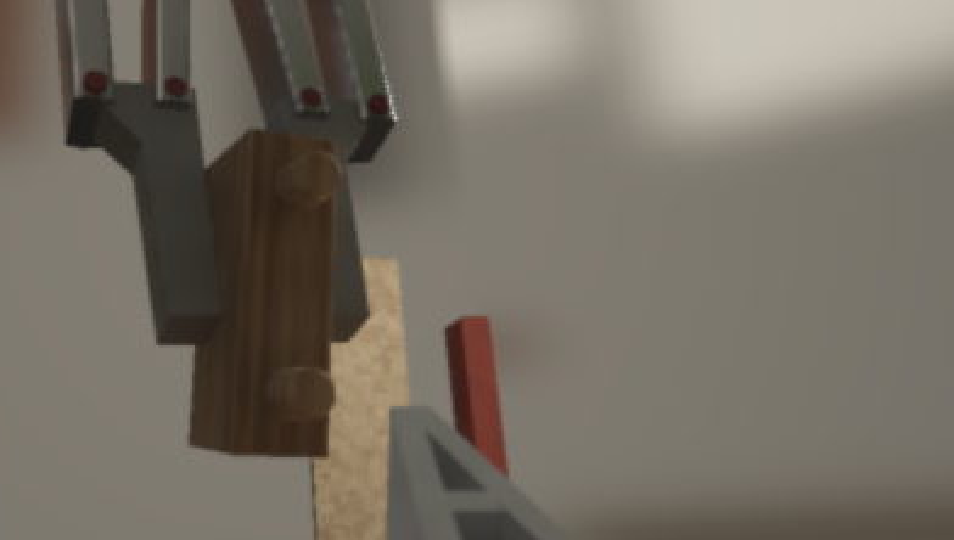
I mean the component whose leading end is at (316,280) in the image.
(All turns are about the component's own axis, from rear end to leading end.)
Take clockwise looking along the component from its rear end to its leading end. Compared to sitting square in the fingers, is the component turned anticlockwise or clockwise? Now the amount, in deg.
Anticlockwise, 4.2°
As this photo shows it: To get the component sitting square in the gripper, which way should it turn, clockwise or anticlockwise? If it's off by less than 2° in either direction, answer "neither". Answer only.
Anticlockwise
